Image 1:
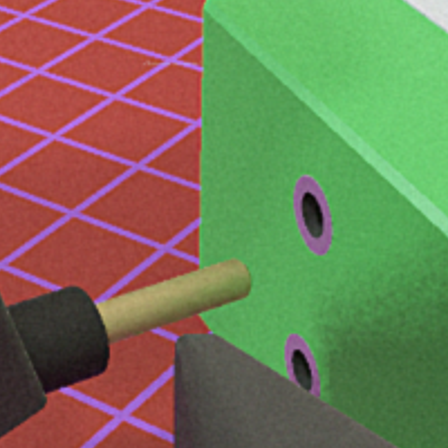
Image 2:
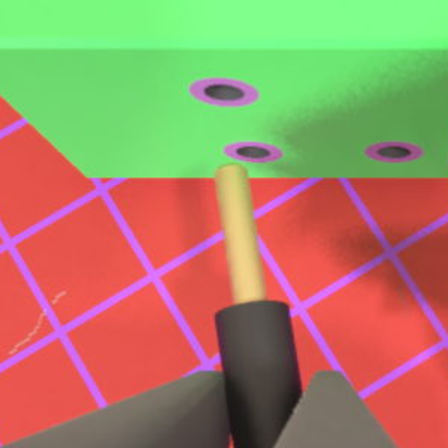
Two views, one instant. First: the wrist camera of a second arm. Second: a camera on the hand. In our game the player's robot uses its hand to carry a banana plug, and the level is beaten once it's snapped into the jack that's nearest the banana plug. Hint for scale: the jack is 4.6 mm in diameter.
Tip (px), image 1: (243, 276)
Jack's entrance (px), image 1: (312, 215)
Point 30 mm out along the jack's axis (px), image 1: (17, 285)
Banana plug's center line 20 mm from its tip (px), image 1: (65, 336)
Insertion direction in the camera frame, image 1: [0.93, -0.23, 0.29]
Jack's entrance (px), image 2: (224, 92)
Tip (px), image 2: (230, 167)
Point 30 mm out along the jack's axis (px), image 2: (215, 350)
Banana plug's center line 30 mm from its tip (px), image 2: (267, 413)
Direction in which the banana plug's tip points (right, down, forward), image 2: [-0.18, -0.96, 0.20]
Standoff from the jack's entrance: 7.1 mm
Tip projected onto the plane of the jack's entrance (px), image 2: (231, 111)
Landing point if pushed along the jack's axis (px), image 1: (308, 260)

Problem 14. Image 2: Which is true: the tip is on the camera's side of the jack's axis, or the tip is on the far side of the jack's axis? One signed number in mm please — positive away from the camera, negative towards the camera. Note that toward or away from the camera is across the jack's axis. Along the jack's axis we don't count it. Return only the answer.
5.3

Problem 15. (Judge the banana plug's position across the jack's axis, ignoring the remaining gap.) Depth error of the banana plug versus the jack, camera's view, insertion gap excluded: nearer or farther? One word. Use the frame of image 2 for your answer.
farther

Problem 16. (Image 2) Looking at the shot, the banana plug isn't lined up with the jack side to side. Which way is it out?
Right

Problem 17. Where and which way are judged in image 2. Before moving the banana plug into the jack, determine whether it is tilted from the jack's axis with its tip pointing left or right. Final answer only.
Left

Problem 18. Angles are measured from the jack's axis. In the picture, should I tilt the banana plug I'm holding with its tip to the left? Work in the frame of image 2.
No

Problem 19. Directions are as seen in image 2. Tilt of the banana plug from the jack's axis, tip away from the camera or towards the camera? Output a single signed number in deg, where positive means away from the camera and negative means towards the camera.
5

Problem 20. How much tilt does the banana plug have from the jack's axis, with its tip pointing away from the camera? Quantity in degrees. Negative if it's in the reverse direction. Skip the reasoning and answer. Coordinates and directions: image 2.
5
